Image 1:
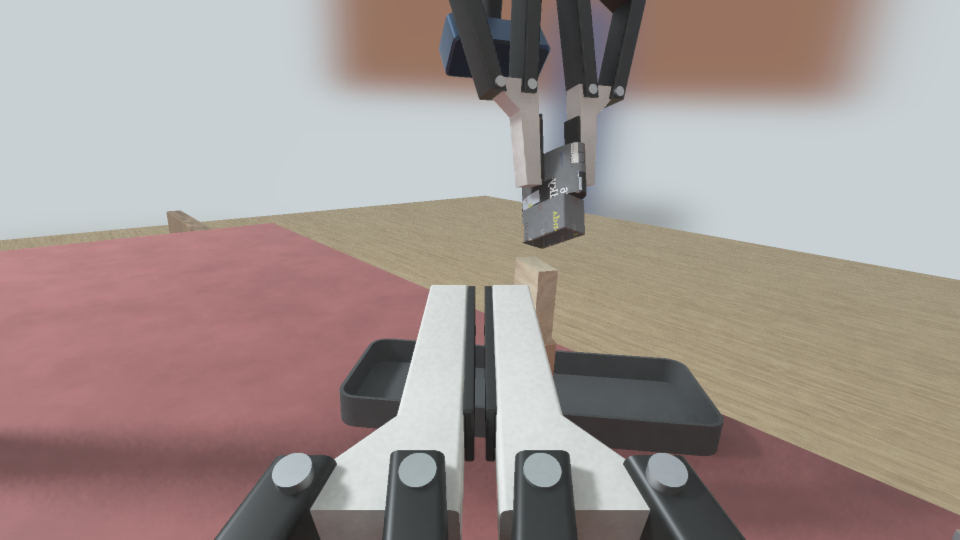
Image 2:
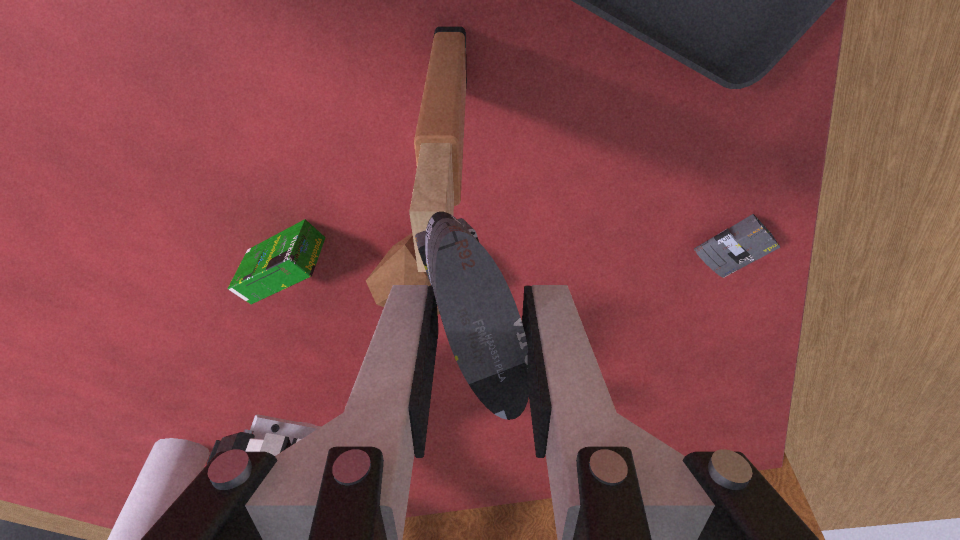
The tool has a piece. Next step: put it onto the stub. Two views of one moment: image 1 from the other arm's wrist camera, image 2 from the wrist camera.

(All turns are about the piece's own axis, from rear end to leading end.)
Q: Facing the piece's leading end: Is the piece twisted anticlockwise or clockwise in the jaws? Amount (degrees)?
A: 18° clockwise
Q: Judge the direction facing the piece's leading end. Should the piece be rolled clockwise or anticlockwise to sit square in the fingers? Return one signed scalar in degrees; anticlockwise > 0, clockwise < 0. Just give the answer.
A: 18
